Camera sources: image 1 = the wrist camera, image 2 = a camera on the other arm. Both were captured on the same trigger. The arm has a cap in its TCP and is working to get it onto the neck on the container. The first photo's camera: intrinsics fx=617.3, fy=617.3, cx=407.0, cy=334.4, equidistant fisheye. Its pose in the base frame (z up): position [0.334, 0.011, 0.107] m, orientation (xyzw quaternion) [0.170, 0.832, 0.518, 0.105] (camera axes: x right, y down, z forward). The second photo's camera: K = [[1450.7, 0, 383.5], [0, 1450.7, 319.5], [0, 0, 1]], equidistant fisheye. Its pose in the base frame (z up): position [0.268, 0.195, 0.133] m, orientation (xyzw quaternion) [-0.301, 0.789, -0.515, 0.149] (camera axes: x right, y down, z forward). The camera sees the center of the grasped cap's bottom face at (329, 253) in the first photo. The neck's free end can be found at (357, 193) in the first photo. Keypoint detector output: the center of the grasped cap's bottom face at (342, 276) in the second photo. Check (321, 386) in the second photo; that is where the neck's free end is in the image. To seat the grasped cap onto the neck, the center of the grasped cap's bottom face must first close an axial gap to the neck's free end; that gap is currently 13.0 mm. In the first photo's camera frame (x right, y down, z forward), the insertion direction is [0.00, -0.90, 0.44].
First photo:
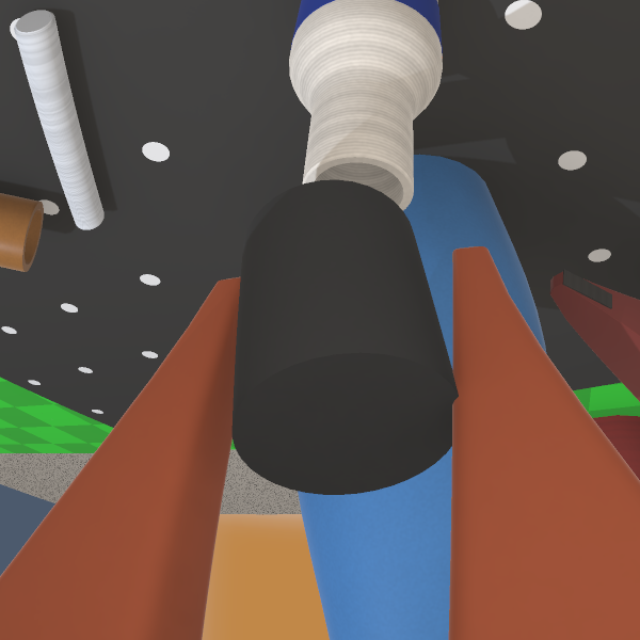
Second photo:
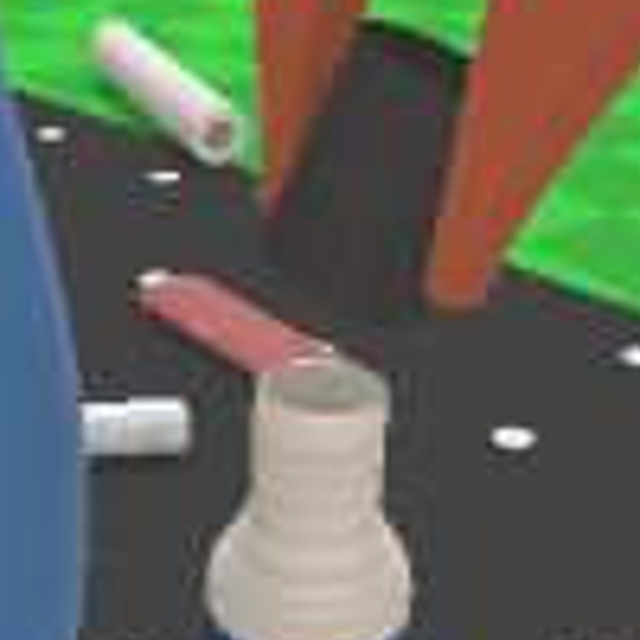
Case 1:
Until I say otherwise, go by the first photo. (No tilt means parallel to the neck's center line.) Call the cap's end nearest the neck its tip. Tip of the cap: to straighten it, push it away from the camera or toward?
Toward

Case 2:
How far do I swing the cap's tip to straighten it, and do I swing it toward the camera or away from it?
20°, toward the camera

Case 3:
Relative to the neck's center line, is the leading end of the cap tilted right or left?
Left

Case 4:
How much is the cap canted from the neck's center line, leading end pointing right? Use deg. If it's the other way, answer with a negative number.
-6

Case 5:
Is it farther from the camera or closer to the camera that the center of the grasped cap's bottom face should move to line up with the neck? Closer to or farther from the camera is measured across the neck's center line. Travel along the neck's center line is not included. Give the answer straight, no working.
Farther

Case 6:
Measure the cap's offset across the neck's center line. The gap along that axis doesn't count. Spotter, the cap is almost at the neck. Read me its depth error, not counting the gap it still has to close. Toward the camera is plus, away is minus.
+3 mm

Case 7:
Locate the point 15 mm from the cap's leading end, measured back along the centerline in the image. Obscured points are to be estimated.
(337, 333)

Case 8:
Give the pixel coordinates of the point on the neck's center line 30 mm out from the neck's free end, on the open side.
(348, 384)

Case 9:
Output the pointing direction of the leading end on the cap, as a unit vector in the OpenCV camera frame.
[-0.15, -0.69, 0.70]

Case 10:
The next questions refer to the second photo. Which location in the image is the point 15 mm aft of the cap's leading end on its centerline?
(395, 170)

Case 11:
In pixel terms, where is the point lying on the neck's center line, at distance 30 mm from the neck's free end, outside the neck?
(337, 154)

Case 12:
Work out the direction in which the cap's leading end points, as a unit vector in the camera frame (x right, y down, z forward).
[-0.43, 0.82, 0.37]

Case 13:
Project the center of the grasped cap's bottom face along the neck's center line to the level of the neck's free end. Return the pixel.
(336, 371)

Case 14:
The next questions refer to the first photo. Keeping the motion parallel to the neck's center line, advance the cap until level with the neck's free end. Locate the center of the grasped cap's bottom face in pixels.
(335, 178)

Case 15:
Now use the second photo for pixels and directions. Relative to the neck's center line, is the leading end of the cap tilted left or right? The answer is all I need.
Left

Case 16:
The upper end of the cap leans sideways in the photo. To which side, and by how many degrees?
Right, 21°
